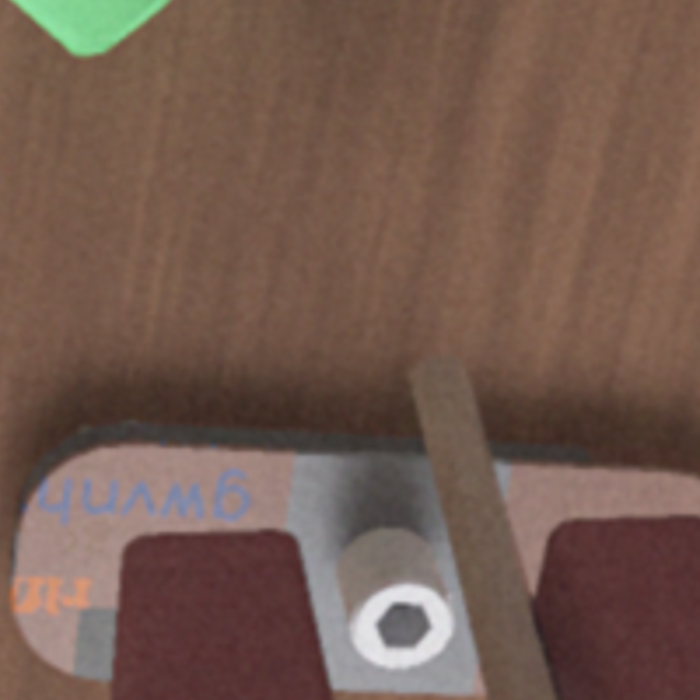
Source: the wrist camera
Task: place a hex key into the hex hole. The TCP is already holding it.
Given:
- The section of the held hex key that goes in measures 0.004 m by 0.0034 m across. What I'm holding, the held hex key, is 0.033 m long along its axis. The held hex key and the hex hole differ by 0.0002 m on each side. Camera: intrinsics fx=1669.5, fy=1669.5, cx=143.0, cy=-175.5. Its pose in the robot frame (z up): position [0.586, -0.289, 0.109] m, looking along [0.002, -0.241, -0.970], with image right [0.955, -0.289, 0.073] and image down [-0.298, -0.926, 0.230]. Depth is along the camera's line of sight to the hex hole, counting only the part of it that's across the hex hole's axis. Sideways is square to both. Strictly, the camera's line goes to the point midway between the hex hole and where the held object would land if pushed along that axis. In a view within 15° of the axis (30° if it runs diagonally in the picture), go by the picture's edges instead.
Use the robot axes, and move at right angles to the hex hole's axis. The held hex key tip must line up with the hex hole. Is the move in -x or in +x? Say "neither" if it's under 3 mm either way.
-x
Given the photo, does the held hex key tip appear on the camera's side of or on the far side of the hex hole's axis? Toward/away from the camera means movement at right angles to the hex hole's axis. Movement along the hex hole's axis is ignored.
Camera's side
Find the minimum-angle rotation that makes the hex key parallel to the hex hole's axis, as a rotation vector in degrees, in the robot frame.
[-3, 5, 0]
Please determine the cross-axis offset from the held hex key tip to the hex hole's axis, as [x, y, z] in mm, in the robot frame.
[-7.2, -19.4, 0.0]
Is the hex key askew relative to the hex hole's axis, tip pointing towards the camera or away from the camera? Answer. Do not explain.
Towards
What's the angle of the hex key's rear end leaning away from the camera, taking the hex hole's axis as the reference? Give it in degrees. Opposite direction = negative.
3
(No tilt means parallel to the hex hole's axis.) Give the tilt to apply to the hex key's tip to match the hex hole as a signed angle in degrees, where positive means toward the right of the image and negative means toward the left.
-6°
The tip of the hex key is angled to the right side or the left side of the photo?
It is angled to the right side.
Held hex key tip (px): (438, 375)
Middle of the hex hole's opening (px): (403, 625)
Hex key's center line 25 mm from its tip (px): (516, 666)
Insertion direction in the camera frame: [-0.07, -0.23, 0.97]
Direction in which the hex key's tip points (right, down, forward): [0.00, -0.30, 0.95]
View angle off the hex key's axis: 37 degrees
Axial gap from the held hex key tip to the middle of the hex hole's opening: 1.5 mm
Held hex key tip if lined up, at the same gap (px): (408, 640)
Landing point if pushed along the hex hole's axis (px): (433, 363)
